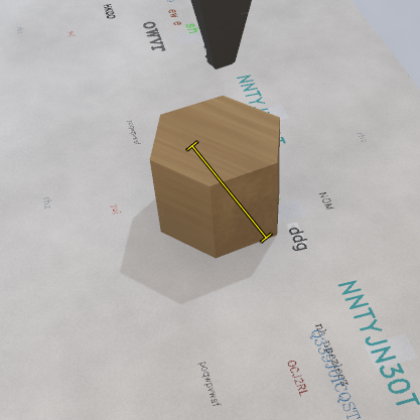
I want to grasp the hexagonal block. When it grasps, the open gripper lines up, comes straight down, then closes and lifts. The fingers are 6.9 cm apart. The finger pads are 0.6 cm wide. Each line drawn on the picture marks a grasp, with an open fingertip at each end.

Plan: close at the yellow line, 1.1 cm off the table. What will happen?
It's held firmly, and lifts cleanly.
